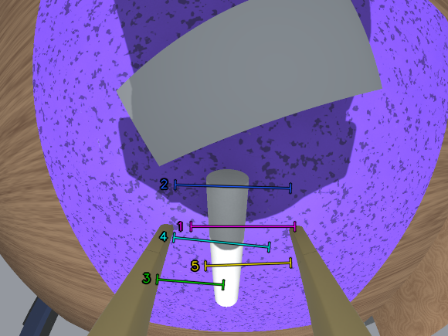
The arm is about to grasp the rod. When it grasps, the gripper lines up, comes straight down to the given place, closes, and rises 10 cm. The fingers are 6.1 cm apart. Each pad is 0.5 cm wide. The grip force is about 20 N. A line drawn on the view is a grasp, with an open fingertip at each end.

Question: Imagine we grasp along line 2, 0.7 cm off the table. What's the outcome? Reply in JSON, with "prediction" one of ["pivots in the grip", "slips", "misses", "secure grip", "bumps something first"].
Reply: {"prediction": "secure grip"}
